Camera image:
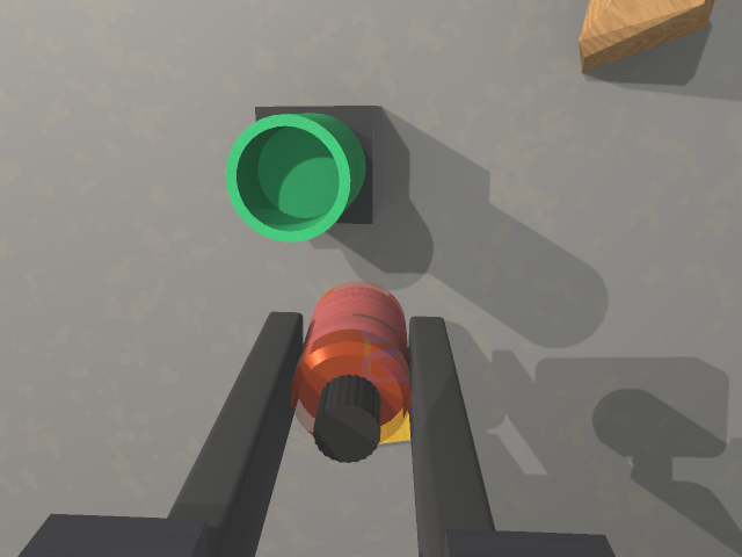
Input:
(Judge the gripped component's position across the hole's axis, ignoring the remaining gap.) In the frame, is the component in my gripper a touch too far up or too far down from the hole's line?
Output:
down
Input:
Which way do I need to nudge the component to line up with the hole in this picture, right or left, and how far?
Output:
Left, 20 mm
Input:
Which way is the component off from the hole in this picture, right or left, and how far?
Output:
Right, 20 mm
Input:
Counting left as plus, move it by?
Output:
20 mm
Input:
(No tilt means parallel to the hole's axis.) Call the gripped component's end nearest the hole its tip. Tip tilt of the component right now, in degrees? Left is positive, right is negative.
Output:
+4°
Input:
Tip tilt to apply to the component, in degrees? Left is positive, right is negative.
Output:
-4°
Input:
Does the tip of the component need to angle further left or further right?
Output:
Further right
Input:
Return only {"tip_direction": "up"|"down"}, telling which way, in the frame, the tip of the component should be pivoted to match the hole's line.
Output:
{"tip_direction": "down"}
